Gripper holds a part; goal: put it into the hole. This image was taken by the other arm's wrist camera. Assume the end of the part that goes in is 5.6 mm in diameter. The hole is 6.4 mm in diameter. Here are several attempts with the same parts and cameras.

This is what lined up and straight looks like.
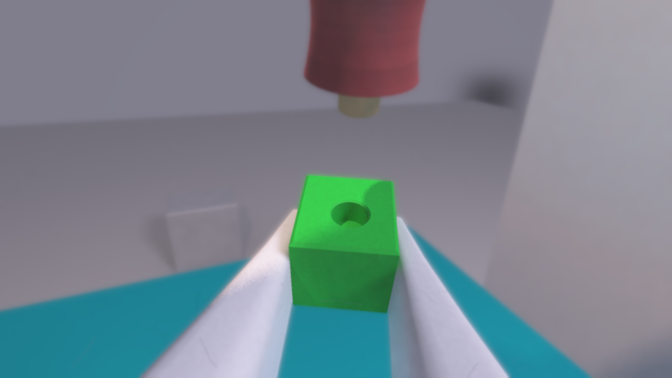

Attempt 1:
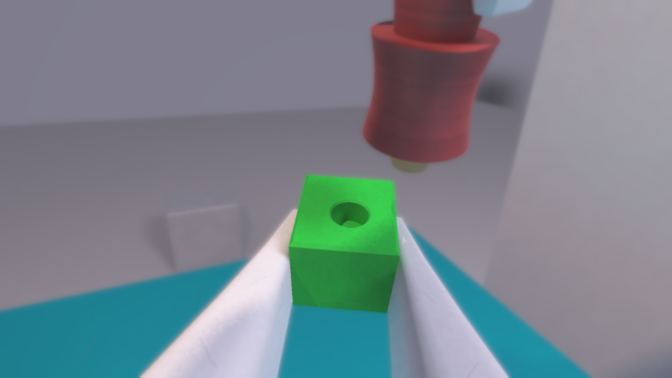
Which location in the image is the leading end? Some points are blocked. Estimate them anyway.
(409, 162)

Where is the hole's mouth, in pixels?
(349, 213)

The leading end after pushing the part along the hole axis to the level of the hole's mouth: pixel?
(398, 218)

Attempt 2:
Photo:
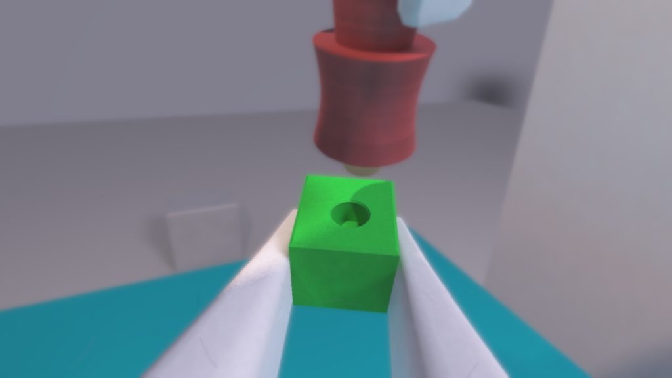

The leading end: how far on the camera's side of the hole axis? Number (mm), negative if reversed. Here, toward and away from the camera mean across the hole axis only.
0.2

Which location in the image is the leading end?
(361, 166)

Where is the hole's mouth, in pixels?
(349, 213)

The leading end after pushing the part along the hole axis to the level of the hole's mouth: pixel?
(357, 214)

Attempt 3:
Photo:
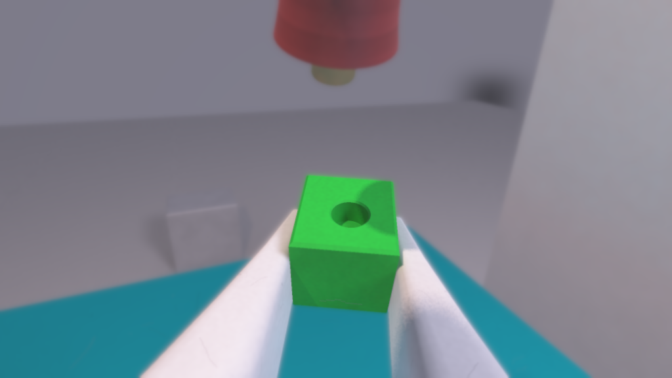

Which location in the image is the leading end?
(332, 74)

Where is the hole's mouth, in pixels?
(349, 213)

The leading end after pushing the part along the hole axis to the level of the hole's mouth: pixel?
(329, 212)
